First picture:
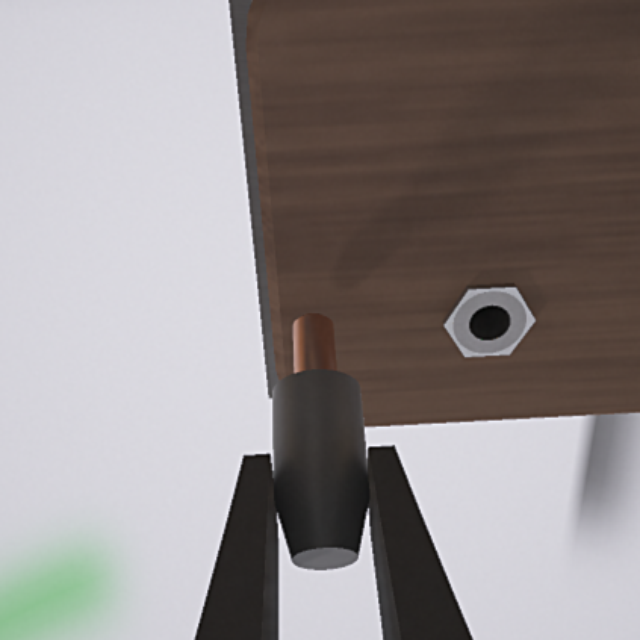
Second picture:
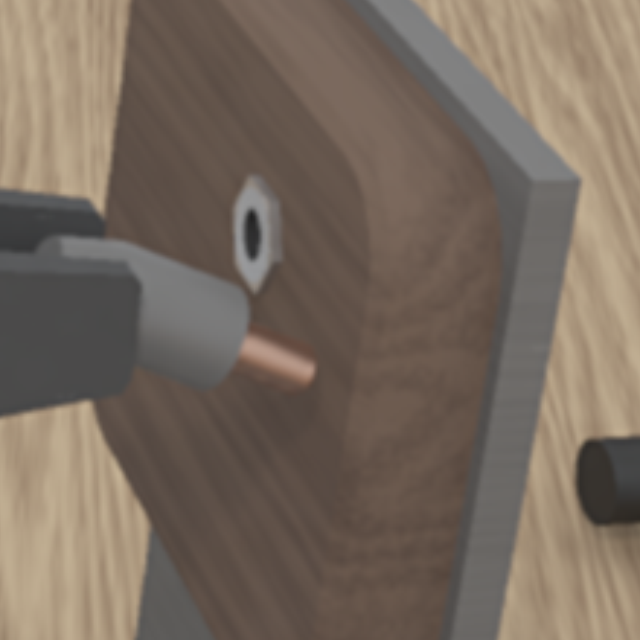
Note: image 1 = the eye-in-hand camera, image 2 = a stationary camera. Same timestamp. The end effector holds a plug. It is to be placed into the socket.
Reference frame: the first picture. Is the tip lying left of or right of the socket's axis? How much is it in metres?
left, 0.0234 m
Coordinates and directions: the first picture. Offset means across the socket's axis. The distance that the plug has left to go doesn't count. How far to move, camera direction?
7.9 mm away from the camera.
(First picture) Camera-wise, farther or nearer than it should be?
Nearer
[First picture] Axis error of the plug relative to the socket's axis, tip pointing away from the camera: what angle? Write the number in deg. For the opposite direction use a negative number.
-22
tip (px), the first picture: (312, 321)
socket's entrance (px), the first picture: (489, 323)
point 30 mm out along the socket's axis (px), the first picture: (555, 477)
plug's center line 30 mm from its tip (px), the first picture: (324, 544)
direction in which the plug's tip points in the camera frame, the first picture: [-0.05, -0.78, 0.63]
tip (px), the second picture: (306, 372)
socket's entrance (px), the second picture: (252, 234)
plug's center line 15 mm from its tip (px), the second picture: (183, 325)
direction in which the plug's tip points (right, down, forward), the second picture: [0.87, 0.36, 0.34]
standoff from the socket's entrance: 0.0021 m
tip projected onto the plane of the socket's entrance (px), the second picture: (326, 371)
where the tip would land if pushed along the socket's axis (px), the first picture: (312, 313)
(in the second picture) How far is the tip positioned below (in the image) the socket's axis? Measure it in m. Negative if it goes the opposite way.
0.0144
